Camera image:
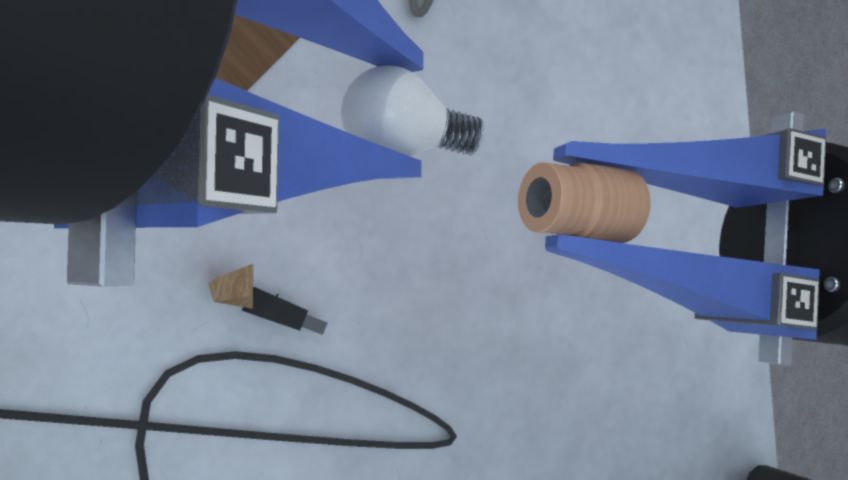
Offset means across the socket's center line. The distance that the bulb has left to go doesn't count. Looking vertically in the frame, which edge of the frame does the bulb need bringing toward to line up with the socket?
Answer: The bottom edge
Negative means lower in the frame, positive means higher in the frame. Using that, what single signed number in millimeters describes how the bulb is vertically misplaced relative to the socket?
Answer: +15.6 mm
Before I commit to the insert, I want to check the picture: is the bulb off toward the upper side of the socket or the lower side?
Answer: It's off toward the upper side in the picture.
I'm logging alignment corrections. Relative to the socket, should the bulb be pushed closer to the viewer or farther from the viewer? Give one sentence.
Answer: It should be pushed closer to the viewer.
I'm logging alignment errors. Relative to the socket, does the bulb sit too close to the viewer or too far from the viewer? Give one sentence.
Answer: It sits too far from the viewer.
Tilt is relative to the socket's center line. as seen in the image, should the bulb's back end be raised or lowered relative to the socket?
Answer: it should be lowered.
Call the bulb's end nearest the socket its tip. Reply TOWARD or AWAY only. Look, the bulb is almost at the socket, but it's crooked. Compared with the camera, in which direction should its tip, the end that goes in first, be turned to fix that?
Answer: AWAY
